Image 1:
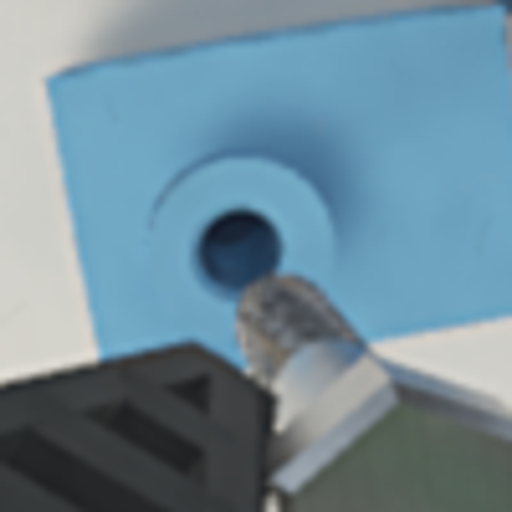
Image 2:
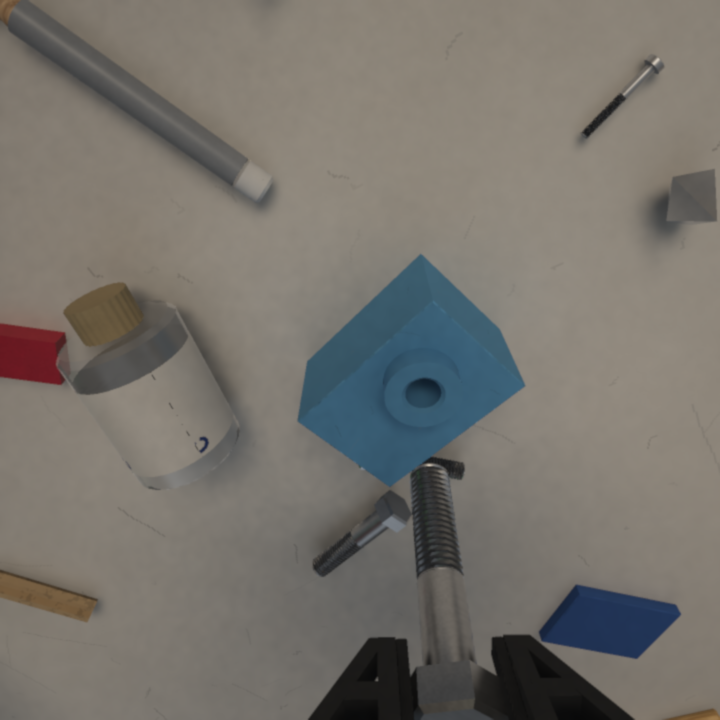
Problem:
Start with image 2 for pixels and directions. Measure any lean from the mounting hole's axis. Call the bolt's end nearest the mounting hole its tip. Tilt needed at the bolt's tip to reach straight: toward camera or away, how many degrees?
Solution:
Away, 2°

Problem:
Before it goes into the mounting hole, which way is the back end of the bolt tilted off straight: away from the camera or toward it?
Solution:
The back end is tilted 2° away from the camera.

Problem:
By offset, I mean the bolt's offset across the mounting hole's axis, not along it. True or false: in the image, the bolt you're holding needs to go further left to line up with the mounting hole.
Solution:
False

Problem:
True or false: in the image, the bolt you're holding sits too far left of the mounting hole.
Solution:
True

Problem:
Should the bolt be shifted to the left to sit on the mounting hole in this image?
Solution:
No

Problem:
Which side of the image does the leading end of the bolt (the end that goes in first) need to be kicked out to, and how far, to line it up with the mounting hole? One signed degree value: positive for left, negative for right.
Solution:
2°

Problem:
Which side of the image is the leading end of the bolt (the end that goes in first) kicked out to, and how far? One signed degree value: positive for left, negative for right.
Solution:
-2°
